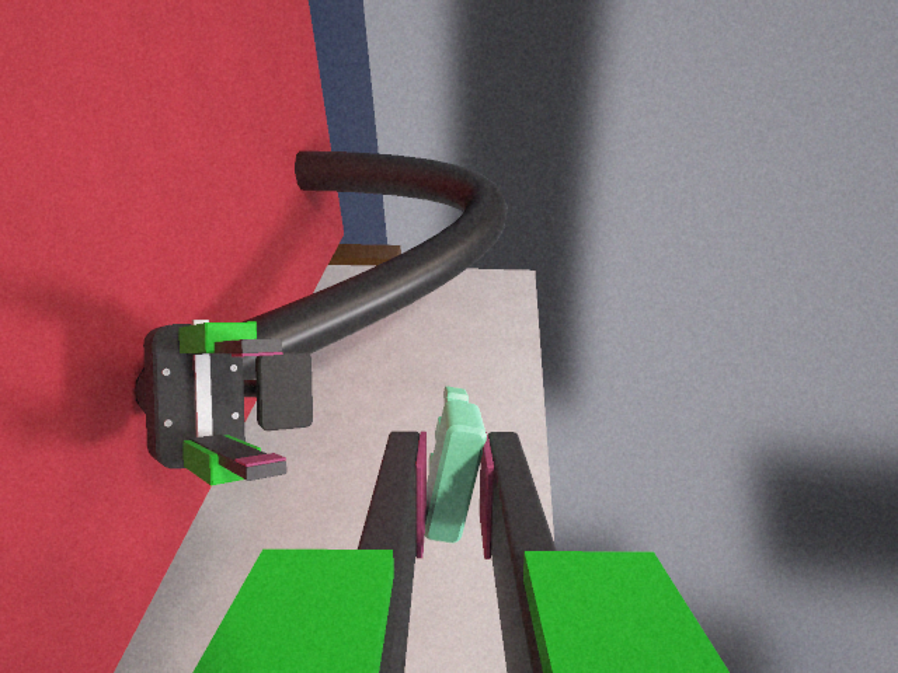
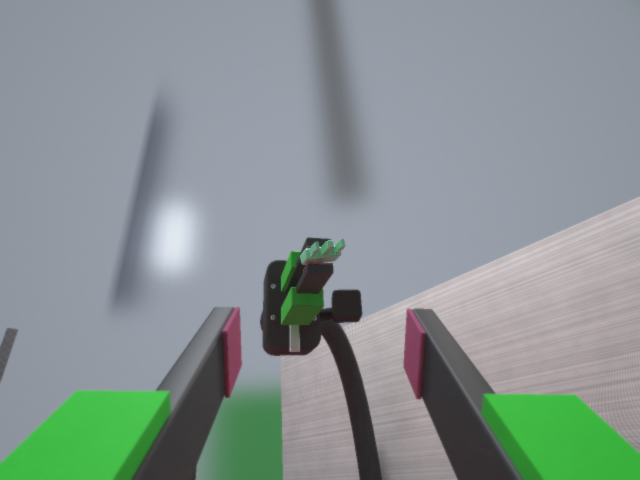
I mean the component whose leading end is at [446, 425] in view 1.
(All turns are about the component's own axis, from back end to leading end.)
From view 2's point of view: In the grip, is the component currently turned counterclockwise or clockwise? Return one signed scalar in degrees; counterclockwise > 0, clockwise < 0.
11

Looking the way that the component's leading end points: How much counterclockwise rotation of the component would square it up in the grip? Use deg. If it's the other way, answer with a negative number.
11

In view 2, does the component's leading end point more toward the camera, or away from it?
toward

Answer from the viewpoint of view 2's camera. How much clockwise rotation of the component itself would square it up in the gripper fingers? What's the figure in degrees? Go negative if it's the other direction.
11
